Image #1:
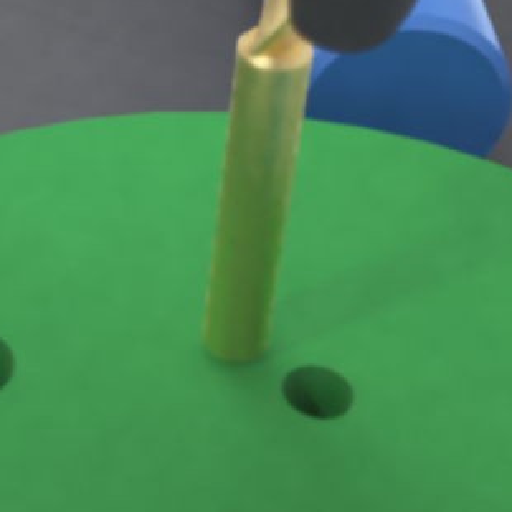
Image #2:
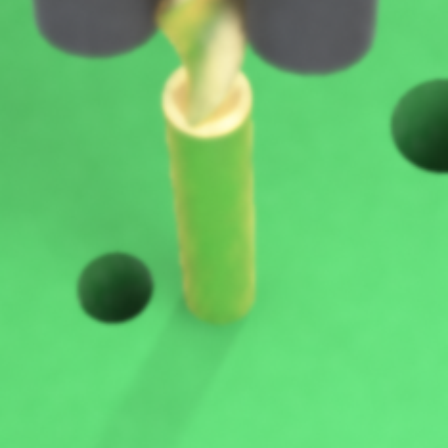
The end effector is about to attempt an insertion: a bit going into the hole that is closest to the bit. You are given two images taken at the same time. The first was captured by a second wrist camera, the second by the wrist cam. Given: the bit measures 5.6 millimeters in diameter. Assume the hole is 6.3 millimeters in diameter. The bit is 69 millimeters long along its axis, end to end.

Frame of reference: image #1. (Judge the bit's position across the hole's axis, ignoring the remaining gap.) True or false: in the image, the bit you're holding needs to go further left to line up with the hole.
False
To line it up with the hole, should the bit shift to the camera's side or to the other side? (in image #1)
the camera's side
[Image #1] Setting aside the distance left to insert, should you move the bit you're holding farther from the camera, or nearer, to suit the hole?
Nearer
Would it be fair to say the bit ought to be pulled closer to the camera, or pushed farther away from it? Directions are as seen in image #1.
pulled
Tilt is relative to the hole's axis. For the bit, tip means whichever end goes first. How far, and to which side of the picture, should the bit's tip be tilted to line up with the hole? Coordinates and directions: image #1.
3.3° to the left
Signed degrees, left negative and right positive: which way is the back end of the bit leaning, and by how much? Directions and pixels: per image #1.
-3.3°
